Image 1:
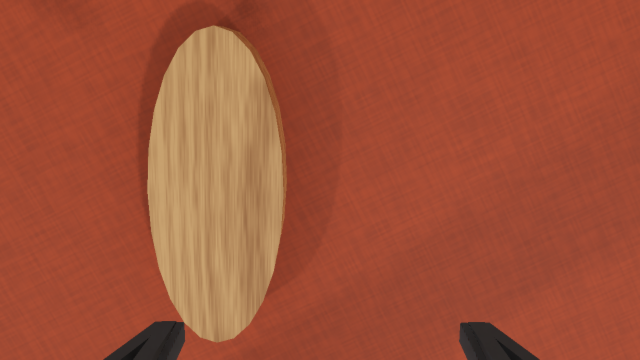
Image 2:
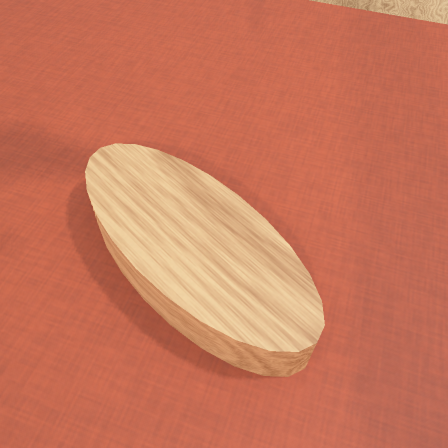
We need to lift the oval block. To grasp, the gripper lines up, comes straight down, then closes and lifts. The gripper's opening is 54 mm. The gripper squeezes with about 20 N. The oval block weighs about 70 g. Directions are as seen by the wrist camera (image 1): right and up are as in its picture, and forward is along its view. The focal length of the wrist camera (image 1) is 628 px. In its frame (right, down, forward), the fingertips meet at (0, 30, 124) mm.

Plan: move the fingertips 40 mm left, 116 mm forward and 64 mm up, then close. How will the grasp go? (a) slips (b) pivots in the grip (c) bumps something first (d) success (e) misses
d

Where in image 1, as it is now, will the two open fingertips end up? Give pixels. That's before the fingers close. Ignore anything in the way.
(146, 91) and (287, 91)

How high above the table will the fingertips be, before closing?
15 mm
